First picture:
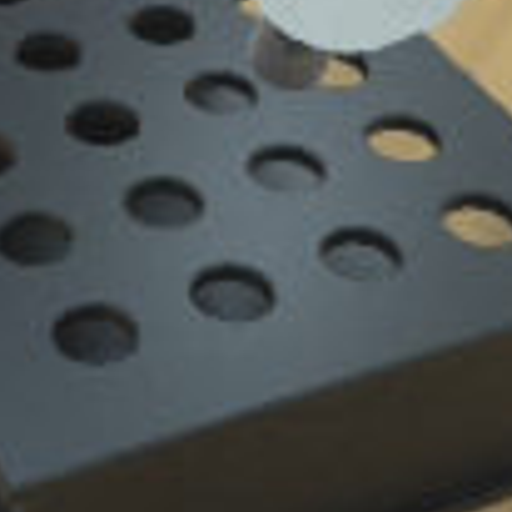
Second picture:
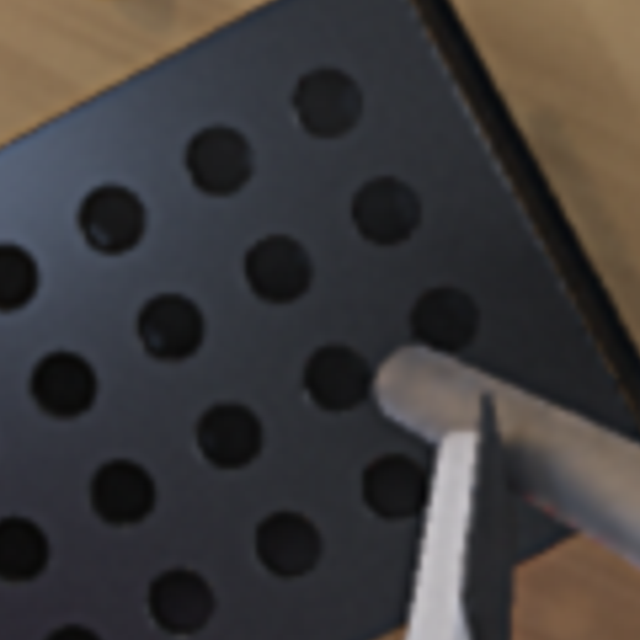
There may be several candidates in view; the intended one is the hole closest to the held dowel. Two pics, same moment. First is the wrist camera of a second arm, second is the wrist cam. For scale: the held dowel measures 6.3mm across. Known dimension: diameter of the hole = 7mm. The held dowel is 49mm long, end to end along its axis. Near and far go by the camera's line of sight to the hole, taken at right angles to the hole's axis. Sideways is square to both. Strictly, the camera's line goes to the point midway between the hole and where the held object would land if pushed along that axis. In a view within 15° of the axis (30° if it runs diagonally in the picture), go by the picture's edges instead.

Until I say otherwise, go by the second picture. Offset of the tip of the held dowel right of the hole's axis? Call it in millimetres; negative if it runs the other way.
+0.3
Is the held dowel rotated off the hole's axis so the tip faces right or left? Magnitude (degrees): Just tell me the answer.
25° left
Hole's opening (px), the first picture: [232, 291]
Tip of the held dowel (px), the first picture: [289, 52]
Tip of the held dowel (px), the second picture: [411, 383]
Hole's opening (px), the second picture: [444, 322]
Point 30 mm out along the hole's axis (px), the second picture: [382, 425]
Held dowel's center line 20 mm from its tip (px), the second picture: [513, 437]
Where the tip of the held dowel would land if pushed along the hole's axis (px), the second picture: [460, 301]
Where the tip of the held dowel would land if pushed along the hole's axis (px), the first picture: [258, 306]
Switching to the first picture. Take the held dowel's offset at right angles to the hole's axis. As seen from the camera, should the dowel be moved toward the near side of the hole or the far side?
far
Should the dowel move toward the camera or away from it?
away
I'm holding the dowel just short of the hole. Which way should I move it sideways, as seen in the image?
Left.
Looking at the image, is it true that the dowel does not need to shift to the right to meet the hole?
Yes
